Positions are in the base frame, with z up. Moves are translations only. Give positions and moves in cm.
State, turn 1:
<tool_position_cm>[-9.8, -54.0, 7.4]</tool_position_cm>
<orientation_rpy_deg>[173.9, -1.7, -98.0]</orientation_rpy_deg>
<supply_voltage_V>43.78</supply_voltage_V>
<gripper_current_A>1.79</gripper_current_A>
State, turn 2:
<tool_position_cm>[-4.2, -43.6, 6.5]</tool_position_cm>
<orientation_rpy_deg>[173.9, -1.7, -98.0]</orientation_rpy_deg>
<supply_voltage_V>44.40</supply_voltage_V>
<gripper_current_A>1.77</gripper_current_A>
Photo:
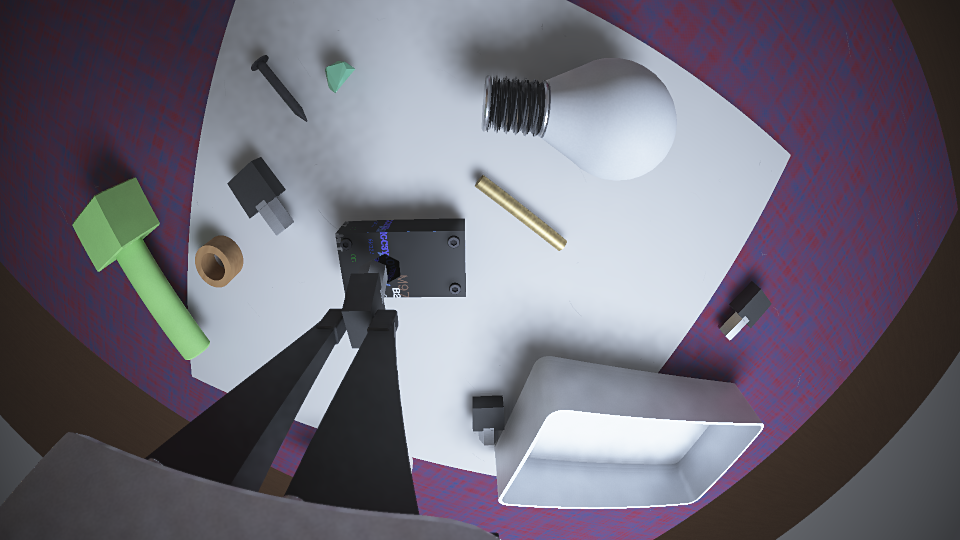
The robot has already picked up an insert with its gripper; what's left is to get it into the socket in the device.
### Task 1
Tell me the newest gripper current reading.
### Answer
1.77 A
